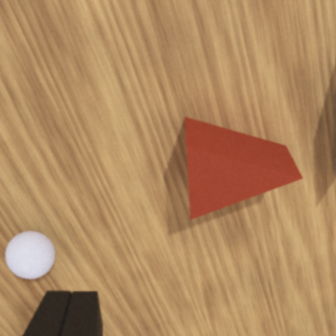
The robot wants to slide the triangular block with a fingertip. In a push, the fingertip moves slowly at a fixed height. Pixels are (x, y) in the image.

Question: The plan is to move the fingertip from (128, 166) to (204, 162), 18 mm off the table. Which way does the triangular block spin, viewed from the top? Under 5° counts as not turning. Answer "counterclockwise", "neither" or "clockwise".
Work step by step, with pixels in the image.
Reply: In the image, it goes mostly right.
The center of mass is at (222, 165).
The push's line passes through the center of mass.
Pushing right, through the center of mass, slides it with almost no turn.
Answer: neither
